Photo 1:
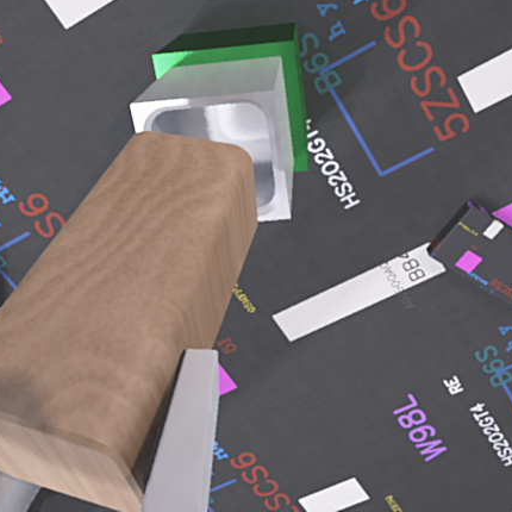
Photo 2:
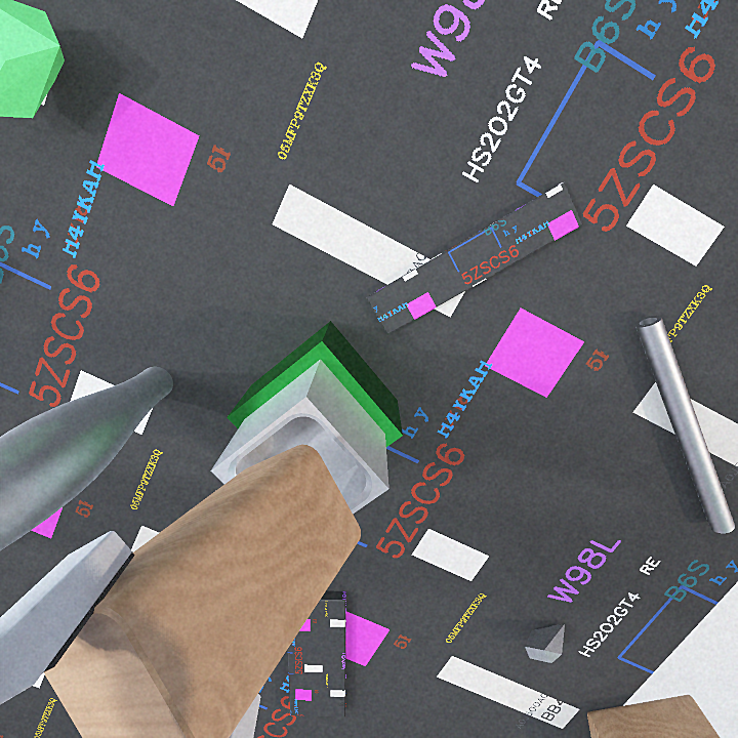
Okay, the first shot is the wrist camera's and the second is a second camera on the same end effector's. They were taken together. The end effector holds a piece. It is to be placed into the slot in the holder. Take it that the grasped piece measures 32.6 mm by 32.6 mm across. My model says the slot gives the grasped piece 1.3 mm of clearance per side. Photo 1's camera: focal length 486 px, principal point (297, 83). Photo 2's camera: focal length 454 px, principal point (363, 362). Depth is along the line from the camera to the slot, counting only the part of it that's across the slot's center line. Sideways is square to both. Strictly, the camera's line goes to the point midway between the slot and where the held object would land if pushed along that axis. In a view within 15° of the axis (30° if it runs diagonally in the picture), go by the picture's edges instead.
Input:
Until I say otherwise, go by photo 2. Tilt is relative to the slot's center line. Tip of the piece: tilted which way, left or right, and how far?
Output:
21° to the right

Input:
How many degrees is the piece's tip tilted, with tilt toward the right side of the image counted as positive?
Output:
21°

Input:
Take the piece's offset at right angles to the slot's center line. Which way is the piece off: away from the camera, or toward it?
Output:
toward

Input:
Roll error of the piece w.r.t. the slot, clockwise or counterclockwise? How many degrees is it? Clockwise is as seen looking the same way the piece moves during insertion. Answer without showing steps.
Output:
clockwise, 8 deg

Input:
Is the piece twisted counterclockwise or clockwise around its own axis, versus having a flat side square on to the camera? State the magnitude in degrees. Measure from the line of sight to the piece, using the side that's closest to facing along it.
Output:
clockwise, 19 deg
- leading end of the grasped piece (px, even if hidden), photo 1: (198, 181)
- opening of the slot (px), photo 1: (213, 163)
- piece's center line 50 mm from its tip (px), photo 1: (92, 376)
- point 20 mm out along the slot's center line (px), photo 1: (199, 197)
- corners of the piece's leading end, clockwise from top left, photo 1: (133, 128), (249, 146), (257, 229), (155, 210)
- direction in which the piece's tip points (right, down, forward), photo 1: [0.23, -0.56, 0.80]
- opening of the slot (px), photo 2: (300, 479)
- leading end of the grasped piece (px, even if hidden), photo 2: (298, 504)
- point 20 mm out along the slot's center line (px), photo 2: (289, 516)
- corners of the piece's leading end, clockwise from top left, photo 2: (237, 474), (311, 441), (365, 537), (286, 560)
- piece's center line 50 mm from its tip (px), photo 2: (168, 638)
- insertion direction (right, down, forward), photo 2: [0.02, -0.29, 0.96]
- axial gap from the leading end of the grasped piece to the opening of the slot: 17.3 mm
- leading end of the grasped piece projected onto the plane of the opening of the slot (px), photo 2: (306, 473)
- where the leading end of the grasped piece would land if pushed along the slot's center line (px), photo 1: (210, 153)

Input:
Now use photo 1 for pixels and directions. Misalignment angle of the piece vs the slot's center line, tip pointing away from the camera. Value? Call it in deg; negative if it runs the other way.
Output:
-22

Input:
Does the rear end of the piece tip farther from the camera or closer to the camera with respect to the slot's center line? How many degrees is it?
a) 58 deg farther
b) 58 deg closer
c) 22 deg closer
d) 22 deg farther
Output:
d

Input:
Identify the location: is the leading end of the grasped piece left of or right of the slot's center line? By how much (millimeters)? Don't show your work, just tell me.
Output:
left, 1.9 mm

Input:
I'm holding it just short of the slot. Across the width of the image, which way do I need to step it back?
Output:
To the right.
